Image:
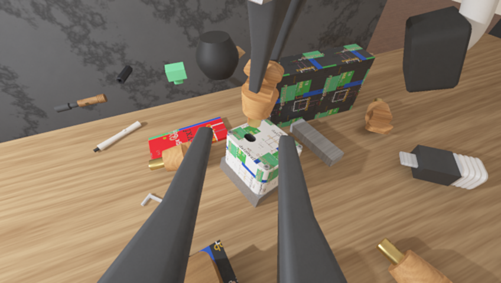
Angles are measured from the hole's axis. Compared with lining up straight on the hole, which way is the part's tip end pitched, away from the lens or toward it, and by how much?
Away from the lens, 6°
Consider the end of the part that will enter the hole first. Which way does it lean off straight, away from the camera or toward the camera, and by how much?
Away from the camera, 6°
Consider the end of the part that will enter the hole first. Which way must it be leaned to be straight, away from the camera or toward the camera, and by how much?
Toward the camera, 6°
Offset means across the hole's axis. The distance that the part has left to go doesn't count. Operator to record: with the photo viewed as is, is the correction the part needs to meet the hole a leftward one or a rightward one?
Leftward
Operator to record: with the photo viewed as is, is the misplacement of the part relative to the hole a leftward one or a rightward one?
Rightward
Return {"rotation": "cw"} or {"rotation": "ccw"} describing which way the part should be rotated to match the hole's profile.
{"rotation": "cw"}
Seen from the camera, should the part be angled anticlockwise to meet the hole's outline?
No
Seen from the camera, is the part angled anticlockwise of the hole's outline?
Yes
